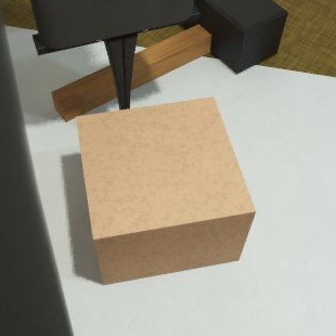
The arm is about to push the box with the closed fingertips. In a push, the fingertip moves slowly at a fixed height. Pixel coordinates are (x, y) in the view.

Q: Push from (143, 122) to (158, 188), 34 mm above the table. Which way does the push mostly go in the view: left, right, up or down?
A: down

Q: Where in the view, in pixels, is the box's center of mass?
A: (159, 190)

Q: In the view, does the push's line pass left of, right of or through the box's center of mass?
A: Through it

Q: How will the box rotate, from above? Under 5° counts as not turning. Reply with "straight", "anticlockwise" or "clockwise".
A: straight
